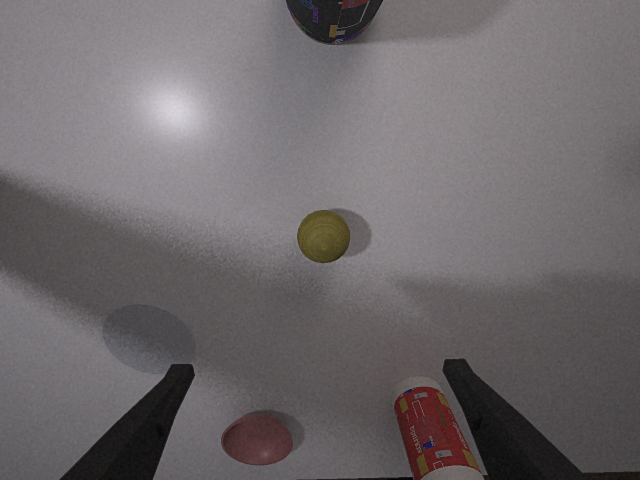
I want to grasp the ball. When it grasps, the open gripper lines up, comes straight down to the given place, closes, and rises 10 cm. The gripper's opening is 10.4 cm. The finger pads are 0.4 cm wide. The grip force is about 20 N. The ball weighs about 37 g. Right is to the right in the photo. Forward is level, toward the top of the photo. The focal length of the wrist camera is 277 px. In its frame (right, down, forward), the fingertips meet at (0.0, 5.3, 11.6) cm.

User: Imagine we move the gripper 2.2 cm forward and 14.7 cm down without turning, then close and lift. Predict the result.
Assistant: A finger catches its edge, and pushes it aside.

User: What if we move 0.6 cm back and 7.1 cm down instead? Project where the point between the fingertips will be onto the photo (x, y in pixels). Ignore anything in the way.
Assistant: (317, 287)

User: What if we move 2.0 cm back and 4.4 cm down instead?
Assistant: (318, 334)

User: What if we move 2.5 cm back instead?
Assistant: (319, 408)
